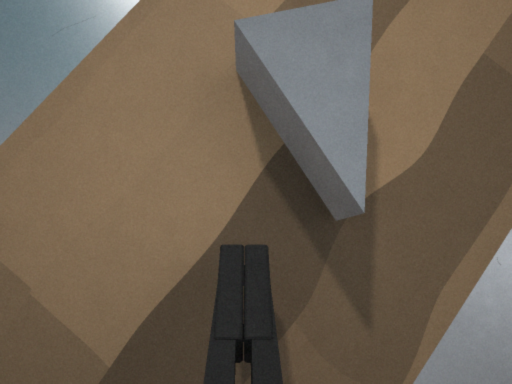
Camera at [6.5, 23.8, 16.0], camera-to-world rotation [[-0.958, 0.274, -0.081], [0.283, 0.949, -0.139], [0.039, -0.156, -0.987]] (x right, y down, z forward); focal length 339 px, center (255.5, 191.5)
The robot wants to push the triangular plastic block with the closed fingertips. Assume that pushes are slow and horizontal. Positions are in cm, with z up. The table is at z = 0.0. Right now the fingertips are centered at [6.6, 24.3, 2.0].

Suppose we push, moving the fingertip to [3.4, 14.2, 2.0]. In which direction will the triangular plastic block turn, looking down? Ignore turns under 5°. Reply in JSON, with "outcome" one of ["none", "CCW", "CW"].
{"outcome": "CW"}

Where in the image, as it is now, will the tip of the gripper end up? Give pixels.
[249, 22]

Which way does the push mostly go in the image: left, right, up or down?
up

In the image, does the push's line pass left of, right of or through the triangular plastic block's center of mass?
Left of it
